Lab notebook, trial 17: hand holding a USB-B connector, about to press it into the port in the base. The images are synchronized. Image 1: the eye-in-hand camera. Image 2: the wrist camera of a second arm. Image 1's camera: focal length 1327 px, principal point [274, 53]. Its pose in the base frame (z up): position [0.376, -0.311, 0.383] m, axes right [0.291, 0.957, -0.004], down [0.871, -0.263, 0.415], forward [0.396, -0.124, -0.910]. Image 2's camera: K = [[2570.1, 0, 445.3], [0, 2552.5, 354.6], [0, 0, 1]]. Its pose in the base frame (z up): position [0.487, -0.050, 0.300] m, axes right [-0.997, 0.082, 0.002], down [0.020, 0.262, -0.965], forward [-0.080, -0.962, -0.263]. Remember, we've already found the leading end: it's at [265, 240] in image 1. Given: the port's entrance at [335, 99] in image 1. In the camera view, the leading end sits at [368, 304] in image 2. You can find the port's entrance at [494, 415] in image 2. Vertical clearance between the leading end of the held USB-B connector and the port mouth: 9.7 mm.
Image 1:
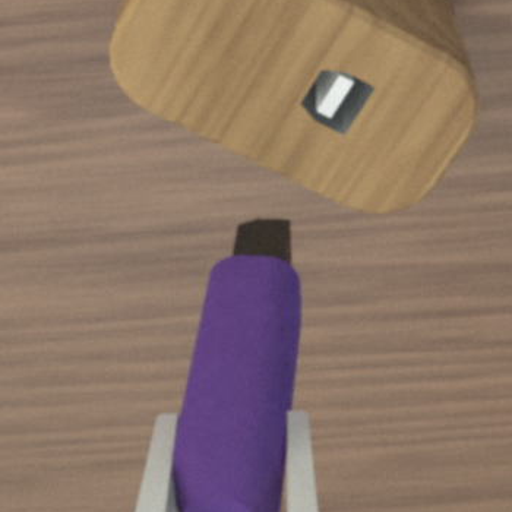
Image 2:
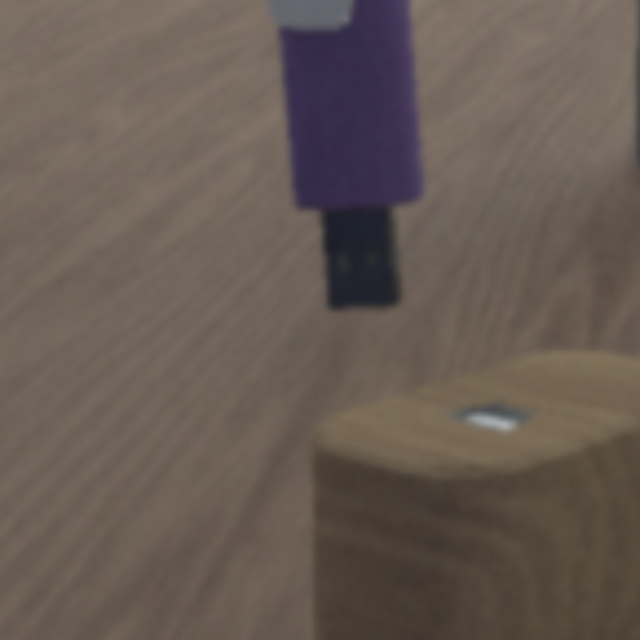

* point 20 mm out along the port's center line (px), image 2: [495, 244]
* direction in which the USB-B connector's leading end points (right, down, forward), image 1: [0.09, -0.50, 0.86]
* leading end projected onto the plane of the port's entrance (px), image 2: [368, 383]

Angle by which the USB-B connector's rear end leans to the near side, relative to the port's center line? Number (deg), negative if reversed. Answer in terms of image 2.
-6

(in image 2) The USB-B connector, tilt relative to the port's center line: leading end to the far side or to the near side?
near side

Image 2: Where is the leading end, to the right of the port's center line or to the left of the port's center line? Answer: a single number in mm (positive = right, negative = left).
-14.5

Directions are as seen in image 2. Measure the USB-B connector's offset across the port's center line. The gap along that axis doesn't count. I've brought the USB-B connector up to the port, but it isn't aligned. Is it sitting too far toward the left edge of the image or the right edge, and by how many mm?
The left edge, 14.5 mm
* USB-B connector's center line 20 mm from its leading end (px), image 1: [249, 339]
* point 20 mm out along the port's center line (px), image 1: [341, 169]

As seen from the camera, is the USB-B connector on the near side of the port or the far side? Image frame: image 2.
far
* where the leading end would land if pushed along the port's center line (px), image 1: [265, 204]

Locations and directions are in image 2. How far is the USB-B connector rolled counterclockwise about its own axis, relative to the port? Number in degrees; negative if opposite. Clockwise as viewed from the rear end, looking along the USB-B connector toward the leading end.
+31

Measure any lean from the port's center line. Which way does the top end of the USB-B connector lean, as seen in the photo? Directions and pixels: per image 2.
Left

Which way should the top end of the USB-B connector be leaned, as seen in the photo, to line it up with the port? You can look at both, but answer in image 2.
Right
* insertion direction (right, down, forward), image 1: [0.00, -0.41, 0.91]
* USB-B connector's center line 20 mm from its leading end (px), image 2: [354, 136]
